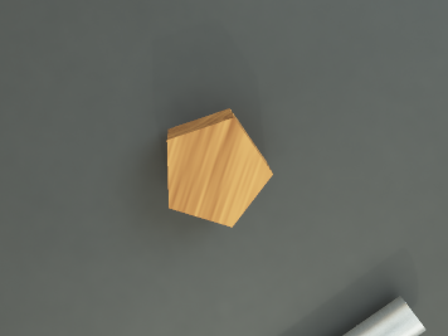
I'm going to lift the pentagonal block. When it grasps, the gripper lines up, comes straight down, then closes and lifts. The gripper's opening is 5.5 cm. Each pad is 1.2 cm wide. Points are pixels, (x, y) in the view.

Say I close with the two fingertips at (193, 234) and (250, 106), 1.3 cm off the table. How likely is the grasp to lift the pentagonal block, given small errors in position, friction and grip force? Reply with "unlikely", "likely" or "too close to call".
likely
